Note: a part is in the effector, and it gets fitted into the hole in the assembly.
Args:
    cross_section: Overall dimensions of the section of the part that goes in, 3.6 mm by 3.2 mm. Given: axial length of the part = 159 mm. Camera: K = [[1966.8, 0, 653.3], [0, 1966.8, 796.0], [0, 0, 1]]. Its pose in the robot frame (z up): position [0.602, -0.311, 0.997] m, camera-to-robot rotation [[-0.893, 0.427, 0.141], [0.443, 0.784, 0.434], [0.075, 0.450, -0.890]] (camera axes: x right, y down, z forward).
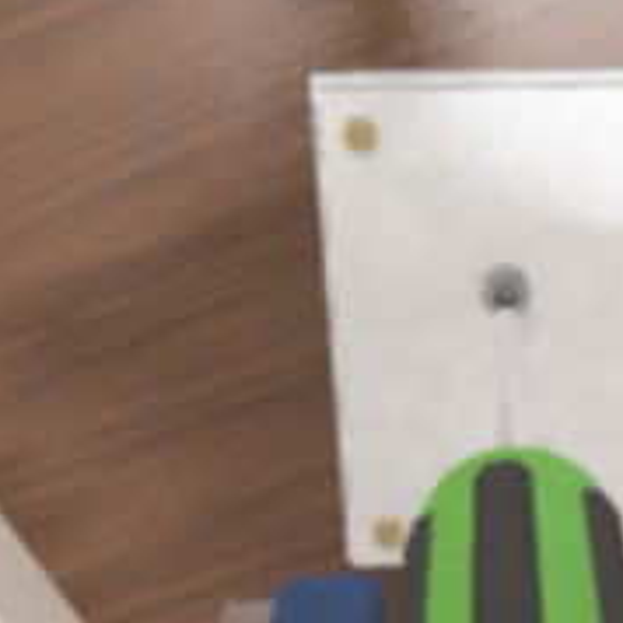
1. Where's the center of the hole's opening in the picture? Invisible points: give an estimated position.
[505, 295]
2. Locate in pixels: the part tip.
[506, 320]
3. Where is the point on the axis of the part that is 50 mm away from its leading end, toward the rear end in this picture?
[512, 428]
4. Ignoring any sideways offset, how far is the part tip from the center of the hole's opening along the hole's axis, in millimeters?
Can't tell exactly from nearly end-on: probably 0 to 19 mm. A look from the side would settle it.
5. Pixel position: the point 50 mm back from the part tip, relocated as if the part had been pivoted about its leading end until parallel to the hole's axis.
[510, 428]
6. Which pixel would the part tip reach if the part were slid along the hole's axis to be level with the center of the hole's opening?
[505, 296]
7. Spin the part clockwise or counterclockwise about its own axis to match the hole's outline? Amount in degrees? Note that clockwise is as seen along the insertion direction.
Unclear from this view: somewhere between 6 deg clockwise and 25 deg counterclockwise. A closer look or another angle would help.
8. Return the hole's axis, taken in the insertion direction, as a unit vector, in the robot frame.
[0.00, 0.00, -1.00]
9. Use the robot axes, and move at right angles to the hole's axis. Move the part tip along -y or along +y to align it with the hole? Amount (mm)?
0.0 mm
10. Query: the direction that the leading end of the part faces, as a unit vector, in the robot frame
[0.00, 0.00, -1.00]
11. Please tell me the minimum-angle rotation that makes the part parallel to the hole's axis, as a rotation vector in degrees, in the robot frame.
[0, 0, 0]
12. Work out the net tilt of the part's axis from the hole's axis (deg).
0 deg
